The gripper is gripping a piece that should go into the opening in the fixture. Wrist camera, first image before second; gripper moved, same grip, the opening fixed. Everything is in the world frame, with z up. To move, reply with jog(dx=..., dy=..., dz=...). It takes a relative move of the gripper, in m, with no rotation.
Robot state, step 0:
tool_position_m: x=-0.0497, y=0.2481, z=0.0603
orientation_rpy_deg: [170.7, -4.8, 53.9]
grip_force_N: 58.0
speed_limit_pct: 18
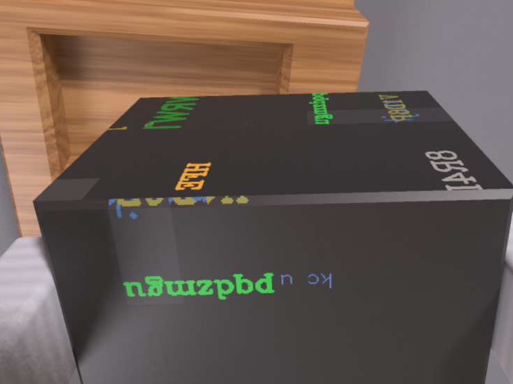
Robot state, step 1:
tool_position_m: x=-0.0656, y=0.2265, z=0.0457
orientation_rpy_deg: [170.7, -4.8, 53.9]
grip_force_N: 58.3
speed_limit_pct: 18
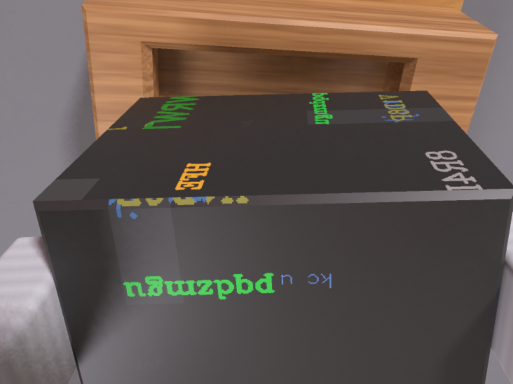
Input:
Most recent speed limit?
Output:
18%
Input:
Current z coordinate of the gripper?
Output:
0.0457
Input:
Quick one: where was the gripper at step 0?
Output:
x=-0.0497, y=0.2481, z=0.0603
